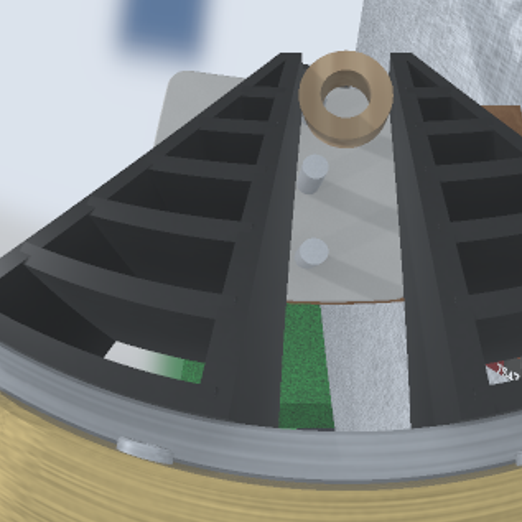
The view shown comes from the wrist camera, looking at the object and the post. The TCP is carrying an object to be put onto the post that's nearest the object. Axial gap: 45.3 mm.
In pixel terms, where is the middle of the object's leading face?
[345, 107]

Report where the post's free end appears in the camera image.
[315, 166]

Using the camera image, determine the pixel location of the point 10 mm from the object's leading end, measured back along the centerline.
[346, 93]

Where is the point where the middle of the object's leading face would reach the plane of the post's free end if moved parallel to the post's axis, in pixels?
[319, 166]

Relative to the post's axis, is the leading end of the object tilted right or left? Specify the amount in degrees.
Right, 6°

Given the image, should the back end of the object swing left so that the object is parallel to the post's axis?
No

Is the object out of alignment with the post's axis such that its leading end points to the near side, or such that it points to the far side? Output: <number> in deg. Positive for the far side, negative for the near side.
13

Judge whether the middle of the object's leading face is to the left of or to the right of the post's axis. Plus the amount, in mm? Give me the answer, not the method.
Right, 1.2 mm

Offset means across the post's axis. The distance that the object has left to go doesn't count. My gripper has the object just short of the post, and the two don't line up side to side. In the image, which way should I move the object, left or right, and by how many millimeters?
Left, 1.2 mm

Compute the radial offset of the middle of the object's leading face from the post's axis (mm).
1.3 mm
